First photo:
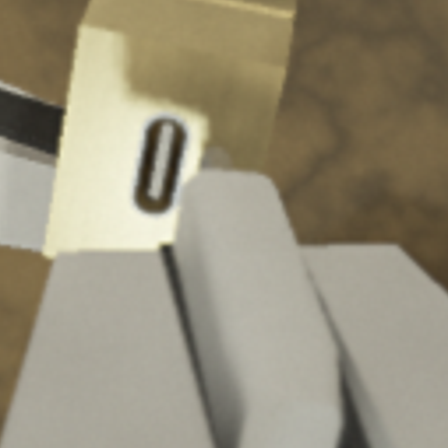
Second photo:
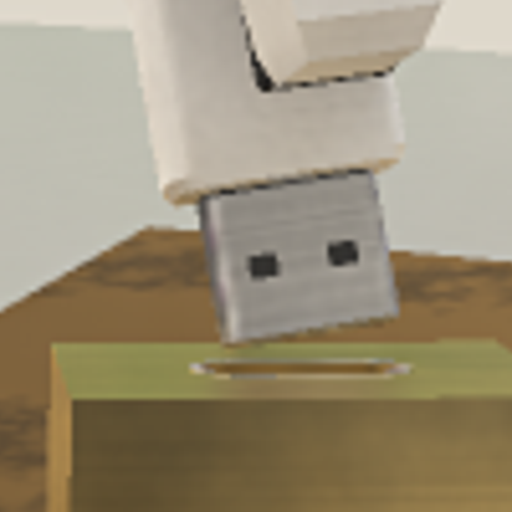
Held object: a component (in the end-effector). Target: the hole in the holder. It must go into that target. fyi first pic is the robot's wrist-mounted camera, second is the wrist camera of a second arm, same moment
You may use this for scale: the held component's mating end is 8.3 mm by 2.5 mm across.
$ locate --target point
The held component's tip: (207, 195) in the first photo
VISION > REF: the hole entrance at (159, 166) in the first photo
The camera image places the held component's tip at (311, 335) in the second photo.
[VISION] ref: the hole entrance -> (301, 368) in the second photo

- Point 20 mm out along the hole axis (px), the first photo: (115, 323)
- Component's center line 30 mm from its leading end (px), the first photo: (268, 409)
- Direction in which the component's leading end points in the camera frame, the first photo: [0.00, -0.29, 0.96]
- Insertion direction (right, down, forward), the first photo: [0.23, -0.40, 0.88]
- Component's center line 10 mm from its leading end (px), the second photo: (273, 118)
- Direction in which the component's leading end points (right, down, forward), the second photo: [0.16, 0.98, -0.10]
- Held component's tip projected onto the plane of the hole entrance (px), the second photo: (311, 354)
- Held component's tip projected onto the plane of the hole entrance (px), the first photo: (208, 189)
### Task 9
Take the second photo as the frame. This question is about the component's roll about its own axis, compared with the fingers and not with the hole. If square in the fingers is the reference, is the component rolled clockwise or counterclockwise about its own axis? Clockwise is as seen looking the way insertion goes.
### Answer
Clockwise
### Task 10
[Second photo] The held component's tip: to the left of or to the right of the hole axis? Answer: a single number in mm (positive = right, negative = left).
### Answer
0
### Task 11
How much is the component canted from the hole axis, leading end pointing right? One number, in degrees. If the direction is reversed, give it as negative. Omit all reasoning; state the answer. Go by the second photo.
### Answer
11
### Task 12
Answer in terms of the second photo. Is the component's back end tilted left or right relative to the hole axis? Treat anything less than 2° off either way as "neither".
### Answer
Left
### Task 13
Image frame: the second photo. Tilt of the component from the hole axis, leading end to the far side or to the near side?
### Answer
Near side
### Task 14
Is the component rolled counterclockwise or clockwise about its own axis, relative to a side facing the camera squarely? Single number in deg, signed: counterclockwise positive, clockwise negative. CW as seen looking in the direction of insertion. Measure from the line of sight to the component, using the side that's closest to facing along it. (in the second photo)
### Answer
10
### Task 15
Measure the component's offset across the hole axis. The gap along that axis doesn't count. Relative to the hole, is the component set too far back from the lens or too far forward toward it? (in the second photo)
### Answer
Too far back from the lens, 4 mm.
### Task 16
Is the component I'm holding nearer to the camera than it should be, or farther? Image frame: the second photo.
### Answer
It's farther than it should be.
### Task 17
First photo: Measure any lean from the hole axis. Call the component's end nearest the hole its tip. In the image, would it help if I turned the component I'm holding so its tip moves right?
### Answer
Yes
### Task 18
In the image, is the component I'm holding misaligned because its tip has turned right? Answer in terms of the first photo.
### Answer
No
